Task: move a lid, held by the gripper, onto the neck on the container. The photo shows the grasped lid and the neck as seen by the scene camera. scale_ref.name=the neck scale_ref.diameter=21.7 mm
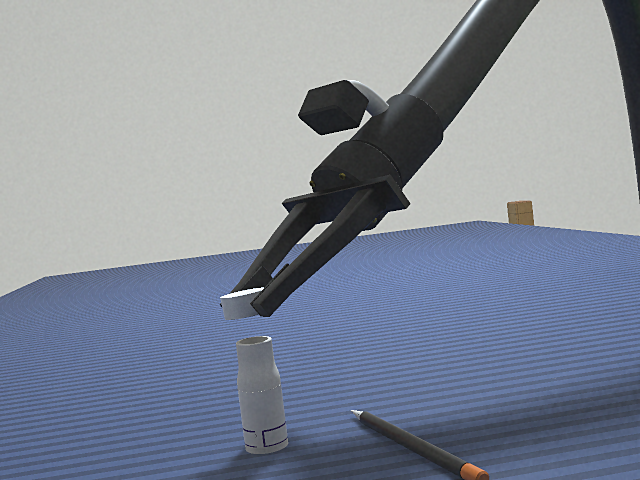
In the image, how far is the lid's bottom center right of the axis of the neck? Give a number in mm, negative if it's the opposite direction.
-1.8
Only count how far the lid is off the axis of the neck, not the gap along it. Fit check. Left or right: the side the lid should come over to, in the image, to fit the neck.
Right
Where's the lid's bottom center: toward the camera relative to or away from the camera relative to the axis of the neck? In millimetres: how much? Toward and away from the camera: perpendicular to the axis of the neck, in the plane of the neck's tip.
Unclear from this view: probably between 5.0 mm toward and 7.0 mm away. A closer look or another angle would help.
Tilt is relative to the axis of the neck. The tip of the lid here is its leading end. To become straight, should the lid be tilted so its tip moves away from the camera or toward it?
It should be tilted so its tip moves away from the camera.
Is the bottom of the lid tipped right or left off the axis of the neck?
Right
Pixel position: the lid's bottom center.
[247, 314]
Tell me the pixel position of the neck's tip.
[253, 340]
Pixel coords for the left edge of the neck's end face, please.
[236, 342]
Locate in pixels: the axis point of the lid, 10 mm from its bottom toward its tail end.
[243, 298]
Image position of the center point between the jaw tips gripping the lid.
[243, 310]
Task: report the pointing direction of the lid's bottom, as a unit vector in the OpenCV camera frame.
[0.20, 0.98, 0.03]
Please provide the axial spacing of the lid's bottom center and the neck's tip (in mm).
15.8 mm
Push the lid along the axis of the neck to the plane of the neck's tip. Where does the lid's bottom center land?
[250, 340]
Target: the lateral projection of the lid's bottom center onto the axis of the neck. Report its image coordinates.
[250, 314]
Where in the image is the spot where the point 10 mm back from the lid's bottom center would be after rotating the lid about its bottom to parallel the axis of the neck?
[245, 298]
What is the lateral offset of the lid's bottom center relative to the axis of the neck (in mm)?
2.3 mm
